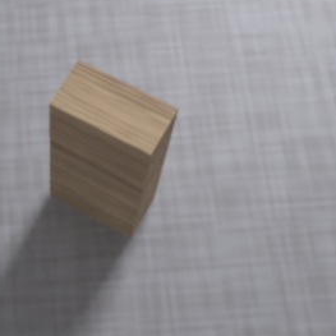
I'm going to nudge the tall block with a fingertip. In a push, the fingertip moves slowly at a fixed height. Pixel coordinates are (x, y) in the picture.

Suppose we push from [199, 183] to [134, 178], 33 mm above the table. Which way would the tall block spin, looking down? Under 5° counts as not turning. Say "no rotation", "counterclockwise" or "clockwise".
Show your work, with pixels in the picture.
In the picture, it goes mostly left.
The center of mass is at [107, 156]. Projected to the push's height, it's at [104, 175].
The push's line passes through the center of mass.
Pushing left, through the center of mass, slides it with almost no turn.
Answer: no rotation
